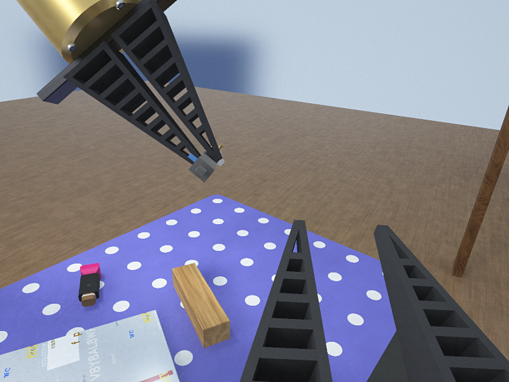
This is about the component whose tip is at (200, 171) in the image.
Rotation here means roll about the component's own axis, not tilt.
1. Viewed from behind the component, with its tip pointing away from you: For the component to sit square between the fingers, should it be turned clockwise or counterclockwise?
counterclockwise
